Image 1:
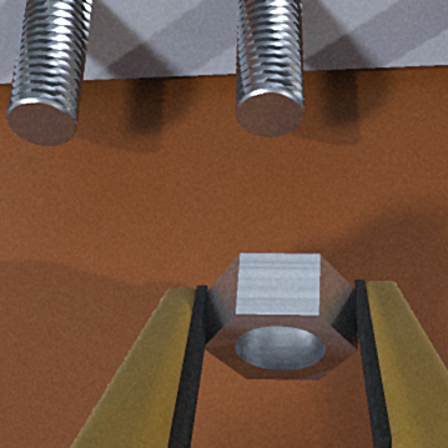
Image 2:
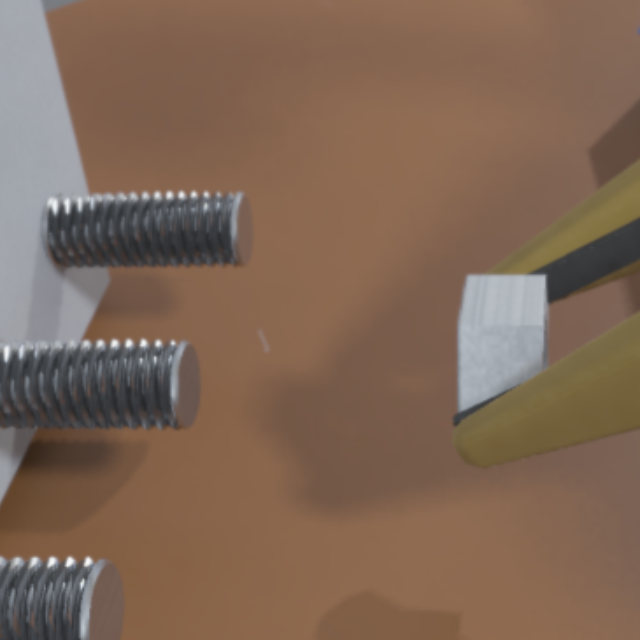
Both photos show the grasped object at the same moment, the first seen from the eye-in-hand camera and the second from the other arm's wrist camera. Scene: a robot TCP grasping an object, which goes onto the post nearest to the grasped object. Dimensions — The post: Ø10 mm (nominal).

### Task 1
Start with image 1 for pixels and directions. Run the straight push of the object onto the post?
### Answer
Not yet. Swing the object's tail end 2 degrees right, pivoting on its leading end. Shift the object 1.7 mm left and 2.0 mm away from the camera. Then guide it straight on.
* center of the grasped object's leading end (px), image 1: [282, 289]
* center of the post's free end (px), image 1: [269, 115]
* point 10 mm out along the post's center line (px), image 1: [269, 171]
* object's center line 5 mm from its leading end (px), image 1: [281, 324]
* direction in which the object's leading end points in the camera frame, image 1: [0.03, -0.88, 0.47]
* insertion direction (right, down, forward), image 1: [-0.01, -0.89, 0.45]
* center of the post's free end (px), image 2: [189, 385]
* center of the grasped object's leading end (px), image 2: [465, 362]
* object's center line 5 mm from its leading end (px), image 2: [512, 362]
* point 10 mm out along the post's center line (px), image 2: [279, 385]
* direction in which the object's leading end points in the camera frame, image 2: [-0.99, -0.01, 0.14]
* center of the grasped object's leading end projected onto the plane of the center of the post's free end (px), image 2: [190, 361]
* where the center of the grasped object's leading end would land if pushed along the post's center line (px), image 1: [281, 105]

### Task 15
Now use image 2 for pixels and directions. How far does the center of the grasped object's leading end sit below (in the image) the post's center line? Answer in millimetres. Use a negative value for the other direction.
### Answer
-2.6

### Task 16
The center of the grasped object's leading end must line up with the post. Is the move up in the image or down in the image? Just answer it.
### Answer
down
